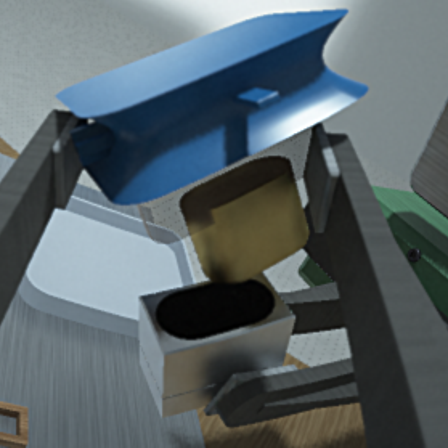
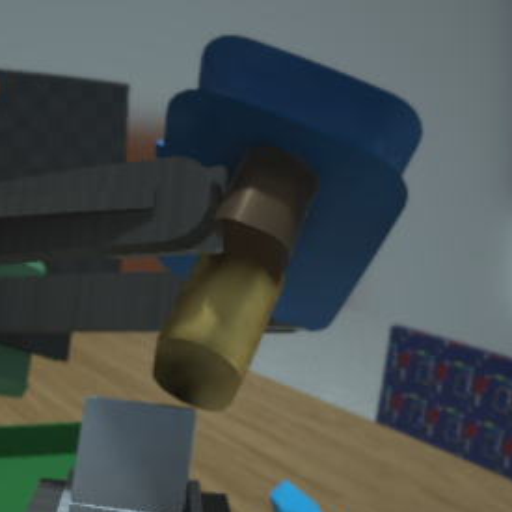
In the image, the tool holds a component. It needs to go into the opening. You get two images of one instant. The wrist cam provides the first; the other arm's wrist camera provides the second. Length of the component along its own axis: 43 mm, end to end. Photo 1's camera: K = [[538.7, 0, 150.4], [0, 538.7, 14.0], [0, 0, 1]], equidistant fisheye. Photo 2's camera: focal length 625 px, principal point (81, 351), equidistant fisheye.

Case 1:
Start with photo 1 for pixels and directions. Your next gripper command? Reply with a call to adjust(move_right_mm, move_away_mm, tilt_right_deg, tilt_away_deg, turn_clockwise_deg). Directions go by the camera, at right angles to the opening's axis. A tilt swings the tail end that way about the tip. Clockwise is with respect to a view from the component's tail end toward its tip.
adjust(-6.7, -11.9, 20, -8, 4)
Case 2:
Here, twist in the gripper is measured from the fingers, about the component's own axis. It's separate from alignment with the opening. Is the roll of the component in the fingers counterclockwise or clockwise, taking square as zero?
Counterclockwise
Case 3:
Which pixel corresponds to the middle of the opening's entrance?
(216, 307)
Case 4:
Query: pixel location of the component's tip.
(257, 254)
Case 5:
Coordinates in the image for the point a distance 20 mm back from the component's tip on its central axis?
(231, 170)
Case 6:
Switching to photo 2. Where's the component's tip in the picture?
(193, 377)
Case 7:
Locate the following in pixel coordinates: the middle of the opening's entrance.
(148, 411)
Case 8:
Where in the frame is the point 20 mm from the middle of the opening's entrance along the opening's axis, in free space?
(163, 293)
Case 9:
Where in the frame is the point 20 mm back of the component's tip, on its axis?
(243, 271)
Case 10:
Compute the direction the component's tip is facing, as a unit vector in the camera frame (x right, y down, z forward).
[-0.46, 0.82, -0.34]
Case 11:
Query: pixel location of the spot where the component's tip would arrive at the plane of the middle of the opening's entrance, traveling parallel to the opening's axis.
(189, 408)
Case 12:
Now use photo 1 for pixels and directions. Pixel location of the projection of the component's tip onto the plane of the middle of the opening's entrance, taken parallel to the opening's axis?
(255, 269)
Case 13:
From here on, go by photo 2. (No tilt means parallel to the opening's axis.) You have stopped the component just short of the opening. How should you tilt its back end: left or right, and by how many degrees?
Left, 18°
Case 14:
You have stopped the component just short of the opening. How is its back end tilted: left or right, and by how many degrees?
Right, 18°
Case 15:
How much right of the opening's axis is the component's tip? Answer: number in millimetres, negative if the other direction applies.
+6
